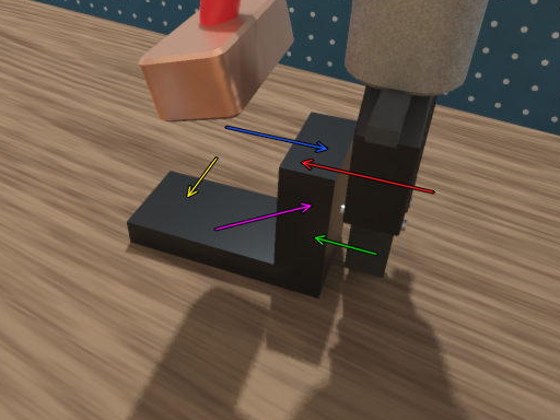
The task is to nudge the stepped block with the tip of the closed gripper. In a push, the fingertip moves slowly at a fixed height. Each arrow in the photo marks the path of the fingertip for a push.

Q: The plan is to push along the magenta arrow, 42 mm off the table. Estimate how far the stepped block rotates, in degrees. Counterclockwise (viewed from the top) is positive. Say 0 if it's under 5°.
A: 26
